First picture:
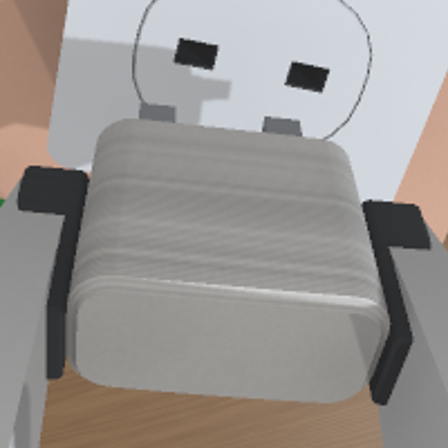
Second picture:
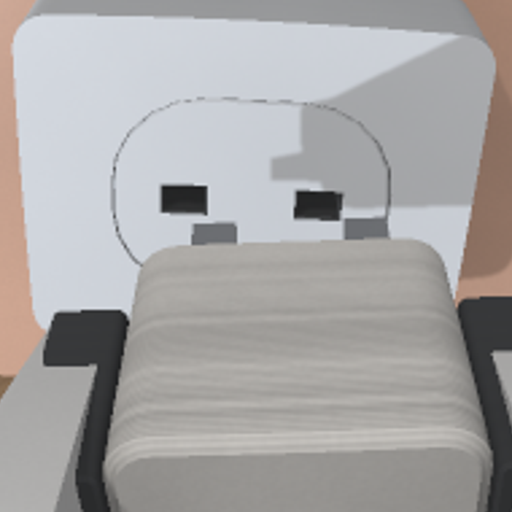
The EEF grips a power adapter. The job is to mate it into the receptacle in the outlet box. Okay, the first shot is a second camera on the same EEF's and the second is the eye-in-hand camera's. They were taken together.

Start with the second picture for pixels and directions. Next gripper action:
Twist the power adapter 5 degrees clockwise, as seen from its tail end. Move the power adapter 6.1 mm left and 4.0 mm to the far side. Then guide it straight in.
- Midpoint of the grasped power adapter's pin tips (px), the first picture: (219, 119)
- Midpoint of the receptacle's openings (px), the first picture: (252, 65)
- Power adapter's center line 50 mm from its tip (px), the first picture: (225, 317)
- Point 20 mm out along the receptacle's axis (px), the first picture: (258, 118)
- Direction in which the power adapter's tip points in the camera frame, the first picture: [-0.01, -0.59, 0.81]
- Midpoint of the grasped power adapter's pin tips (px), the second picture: (290, 230)
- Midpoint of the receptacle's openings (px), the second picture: (250, 202)
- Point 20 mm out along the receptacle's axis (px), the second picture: (248, 269)
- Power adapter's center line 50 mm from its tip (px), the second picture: (298, 469)
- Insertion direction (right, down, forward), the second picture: [-0.01, -0.59, 0.81]
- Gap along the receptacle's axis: 15.4 mm
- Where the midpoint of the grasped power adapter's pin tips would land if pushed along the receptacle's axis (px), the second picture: (288, 181)
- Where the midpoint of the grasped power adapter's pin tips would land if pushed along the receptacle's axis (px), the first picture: (217, 79)
